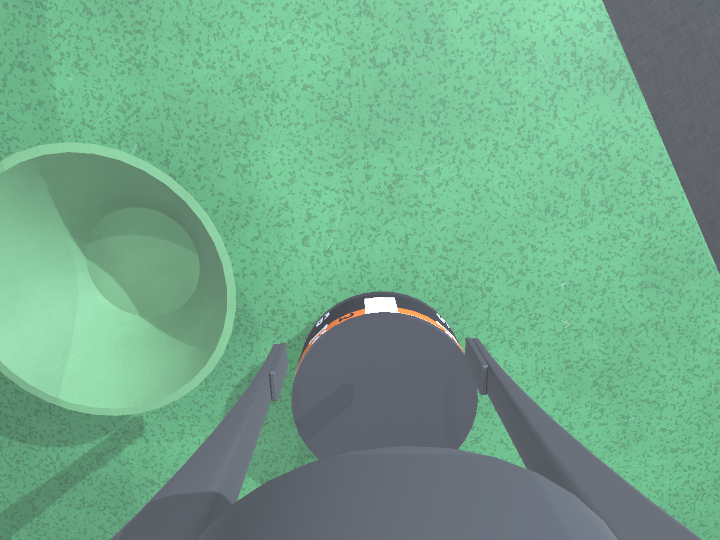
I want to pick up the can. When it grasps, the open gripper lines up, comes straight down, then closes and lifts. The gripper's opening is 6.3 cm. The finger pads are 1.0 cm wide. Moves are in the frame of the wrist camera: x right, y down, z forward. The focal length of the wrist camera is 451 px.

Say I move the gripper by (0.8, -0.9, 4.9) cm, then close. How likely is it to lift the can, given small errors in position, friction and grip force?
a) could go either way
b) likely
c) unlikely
c

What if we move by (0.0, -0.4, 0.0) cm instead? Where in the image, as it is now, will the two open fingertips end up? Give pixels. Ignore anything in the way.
(287, 343) and (464, 338)

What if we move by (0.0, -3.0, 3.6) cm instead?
(300, 269) and (445, 265)
